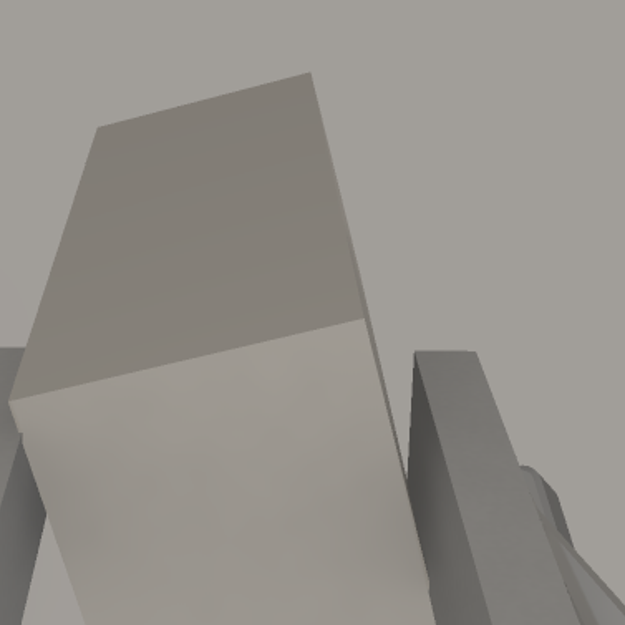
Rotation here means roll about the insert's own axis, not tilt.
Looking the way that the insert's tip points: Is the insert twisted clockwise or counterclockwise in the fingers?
Counterclockwise
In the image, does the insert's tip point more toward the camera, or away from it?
Away
